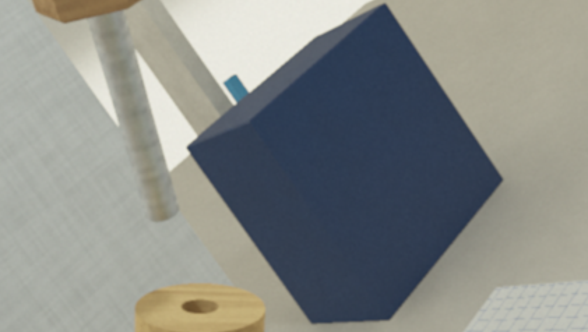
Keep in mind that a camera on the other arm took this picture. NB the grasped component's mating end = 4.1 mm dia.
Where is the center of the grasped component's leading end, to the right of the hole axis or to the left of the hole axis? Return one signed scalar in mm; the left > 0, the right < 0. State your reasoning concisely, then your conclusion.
Tip at (163, 214), hole at (199, 306)
Gap along the axis ≈ 9.2 mm
Pushed straight in, it lands at (163, 287)
Its miss has a component of 36.1 px to the left
Scale that way ≈ 8.52 px/mm
Offset = 36.1 / 8.52 = 4.2 mm
Answer: +4.2
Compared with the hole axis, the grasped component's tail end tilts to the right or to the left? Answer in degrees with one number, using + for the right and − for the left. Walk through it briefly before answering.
Tip at (163, 214)
20 mm back along its center line: (118, 59)
If it were straight, that would be at (162, 46)
The difference has a component of 42.1 px to the left
At about 8.85 px/mm, that's 42.1 / 8.85 = 4.8 mm
Its tail end leans asin(4.8 / 20) = 14° that way, so its tip points to the right
Answer: -14
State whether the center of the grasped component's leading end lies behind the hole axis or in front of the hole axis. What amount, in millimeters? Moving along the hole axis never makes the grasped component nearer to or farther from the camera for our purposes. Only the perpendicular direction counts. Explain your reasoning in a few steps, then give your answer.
Tip at (163, 214), hole at (199, 306)
Gap along the axis ≈ 9.2 mm
Pushed straight in, it lands at (163, 287)
Its miss has a component of 19.2 px away from the viewer
Scale that way ≈ 3.18 px/mm
Offset = 19.2 / 3.18 = 6.0 mm
Answer: 6.0 mm behind
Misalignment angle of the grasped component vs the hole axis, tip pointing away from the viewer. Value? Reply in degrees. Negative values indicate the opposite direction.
+12
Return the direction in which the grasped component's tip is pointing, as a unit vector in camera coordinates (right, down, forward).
[0.23, 0.90, 0.37]
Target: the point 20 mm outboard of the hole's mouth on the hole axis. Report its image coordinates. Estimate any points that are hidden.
(200, 134)
